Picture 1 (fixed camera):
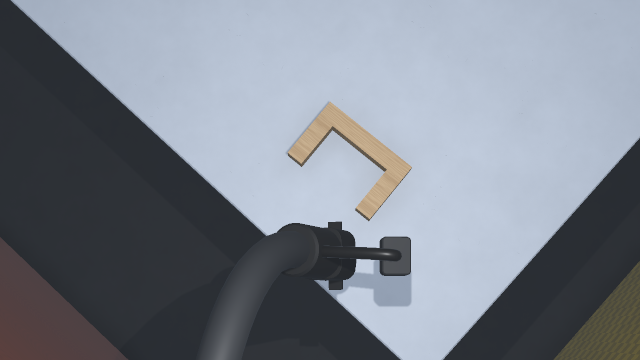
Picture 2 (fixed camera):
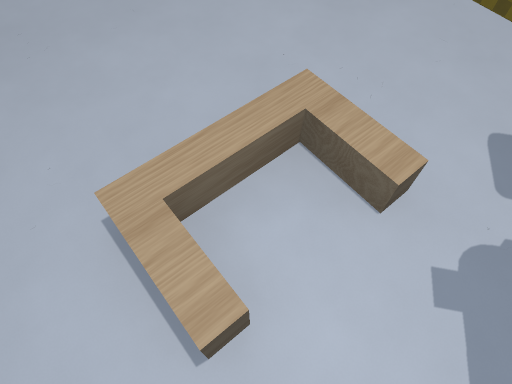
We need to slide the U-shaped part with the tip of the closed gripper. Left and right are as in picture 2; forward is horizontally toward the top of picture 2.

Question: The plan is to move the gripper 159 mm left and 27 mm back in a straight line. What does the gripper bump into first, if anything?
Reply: Nothing
